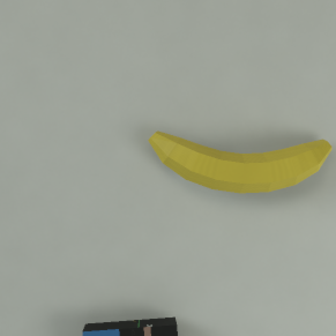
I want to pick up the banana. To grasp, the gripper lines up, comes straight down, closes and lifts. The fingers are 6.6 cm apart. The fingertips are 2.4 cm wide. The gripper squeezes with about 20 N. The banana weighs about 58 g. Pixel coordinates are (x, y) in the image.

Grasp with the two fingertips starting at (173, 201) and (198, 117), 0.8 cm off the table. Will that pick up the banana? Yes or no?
Yes
